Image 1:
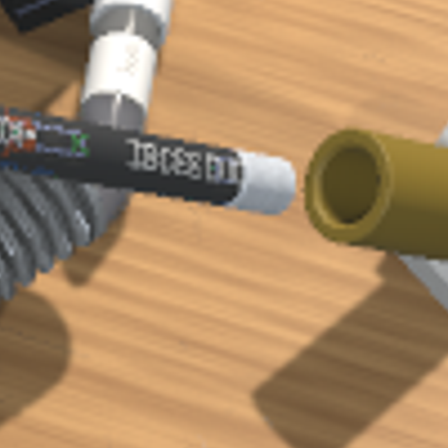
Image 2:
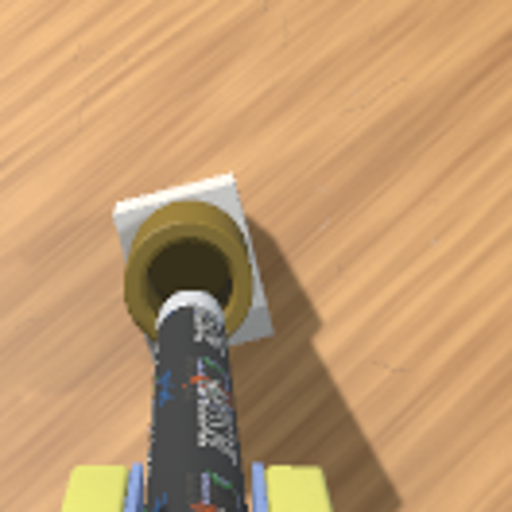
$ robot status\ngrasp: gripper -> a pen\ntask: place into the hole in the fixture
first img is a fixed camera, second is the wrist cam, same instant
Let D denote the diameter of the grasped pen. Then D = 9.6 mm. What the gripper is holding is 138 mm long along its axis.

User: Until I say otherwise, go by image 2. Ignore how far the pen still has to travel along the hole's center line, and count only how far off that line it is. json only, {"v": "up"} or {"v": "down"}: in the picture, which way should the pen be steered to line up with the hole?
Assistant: {"v": "up"}
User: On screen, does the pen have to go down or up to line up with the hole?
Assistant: Up
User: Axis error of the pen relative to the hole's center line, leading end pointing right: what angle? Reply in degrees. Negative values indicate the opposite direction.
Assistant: -1
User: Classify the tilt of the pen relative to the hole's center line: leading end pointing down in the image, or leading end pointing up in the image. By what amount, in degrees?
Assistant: 0 degrees
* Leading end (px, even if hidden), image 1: (278, 187)
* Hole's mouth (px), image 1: (345, 185)
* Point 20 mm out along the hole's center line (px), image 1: (266, 170)
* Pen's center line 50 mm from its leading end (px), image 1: (64, 149)
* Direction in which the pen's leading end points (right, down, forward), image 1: [0.61, 0.11, 0.79]
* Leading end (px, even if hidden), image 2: (191, 322)
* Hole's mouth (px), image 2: (188, 286)
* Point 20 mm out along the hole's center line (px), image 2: (187, 308)
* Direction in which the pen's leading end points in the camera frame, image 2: [0.00, 0.02, 1.00]
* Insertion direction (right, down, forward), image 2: [0.00, 0.02, 1.00]
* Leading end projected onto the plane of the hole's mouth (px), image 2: (191, 305)
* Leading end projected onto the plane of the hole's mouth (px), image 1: (336, 198)
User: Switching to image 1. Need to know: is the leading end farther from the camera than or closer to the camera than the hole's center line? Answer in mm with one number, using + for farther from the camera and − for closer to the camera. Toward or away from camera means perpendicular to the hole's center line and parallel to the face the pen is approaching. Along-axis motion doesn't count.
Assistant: 1.7
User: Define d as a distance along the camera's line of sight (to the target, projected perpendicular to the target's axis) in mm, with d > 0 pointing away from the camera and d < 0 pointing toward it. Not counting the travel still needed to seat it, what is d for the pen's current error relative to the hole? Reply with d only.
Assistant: 1.7
